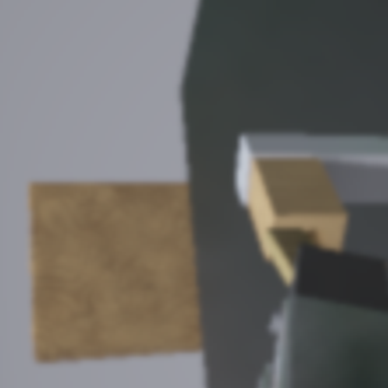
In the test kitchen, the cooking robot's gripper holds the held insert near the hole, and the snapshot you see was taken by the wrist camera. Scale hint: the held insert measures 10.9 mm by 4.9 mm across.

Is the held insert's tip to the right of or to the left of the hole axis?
Left
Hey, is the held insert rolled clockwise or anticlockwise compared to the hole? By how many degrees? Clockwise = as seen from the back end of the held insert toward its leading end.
Hard to tell from this view: probably between 26 degrees clockwise and 5 degrees anticlockwise. I'd look again from closer, or from another side.
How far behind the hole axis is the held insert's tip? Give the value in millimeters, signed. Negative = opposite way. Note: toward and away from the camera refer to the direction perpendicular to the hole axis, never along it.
-23.3
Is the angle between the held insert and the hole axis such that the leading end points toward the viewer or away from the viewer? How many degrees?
Can't tell exactly from this view: somewhere between 4 degrees toward and 27 degrees away. I'd look again from closer, or from another side.
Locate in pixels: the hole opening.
(307, 238)
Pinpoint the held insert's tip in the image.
(282, 234)
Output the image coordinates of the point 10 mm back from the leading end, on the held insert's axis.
(294, 252)
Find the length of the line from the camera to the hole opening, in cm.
25.2 cm
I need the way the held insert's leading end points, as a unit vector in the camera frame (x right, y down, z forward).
[-0.40, -0.53, 0.75]
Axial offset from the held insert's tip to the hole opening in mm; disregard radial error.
22.8 mm
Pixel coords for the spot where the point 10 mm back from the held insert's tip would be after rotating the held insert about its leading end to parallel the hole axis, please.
(290, 256)
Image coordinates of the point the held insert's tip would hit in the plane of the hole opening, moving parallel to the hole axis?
(266, 188)
